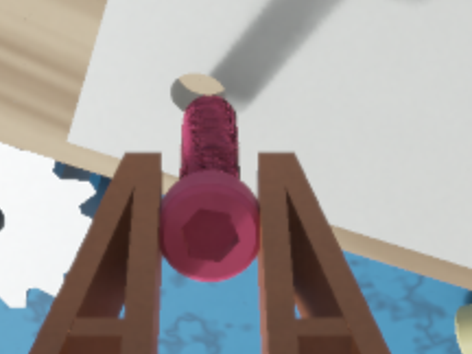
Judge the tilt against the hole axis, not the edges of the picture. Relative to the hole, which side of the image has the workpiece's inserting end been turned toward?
Left
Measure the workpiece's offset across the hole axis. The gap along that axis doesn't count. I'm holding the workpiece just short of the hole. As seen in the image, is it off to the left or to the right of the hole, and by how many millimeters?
To the right, 1.8 mm
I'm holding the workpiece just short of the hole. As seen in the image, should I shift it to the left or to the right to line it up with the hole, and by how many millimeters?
To the left, 1.8 mm
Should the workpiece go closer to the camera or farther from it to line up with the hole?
Closer
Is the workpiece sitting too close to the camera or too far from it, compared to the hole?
Too far
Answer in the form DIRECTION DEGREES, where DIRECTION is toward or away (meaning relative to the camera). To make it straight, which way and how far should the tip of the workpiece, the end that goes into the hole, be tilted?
toward 25.1
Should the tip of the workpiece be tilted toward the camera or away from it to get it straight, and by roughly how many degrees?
Toward the camera, 25.1°
